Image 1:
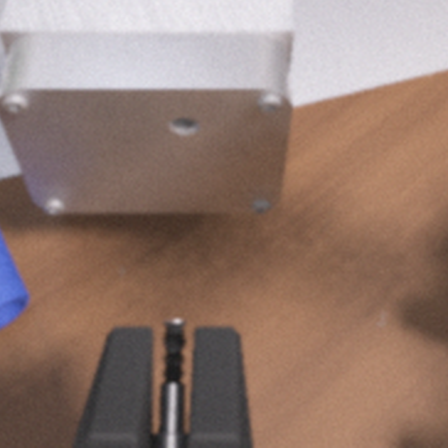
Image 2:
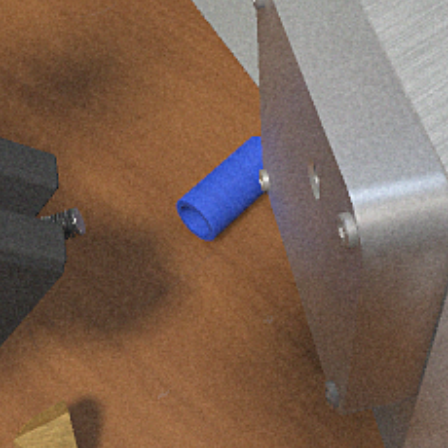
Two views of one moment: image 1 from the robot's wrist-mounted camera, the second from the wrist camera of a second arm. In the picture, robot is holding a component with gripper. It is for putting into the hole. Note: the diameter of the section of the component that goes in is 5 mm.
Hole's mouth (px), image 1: [184, 126]
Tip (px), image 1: [175, 321]
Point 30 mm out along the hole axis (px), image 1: [178, 265]
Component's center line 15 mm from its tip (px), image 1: [171, 424]
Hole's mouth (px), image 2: [313, 179]
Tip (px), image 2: [79, 220]
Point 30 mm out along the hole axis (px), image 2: [141, 213]
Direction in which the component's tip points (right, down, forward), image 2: [0.95, -0.32, -0.04]
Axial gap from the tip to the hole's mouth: 40.1 mm
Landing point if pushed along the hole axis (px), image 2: [313, 174]
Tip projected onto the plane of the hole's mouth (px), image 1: [183, 123]
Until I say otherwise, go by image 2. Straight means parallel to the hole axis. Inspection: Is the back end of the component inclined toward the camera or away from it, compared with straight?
The back end is inclined 8.7° away from the camera.
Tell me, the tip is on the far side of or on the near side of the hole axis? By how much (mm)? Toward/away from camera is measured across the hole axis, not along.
Near side, 1.0 mm
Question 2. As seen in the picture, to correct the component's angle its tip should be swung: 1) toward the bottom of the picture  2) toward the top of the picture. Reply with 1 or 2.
1
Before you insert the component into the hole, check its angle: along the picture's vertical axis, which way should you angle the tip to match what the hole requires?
Down
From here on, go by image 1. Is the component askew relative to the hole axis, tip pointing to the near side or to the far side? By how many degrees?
Near side, 11.3°
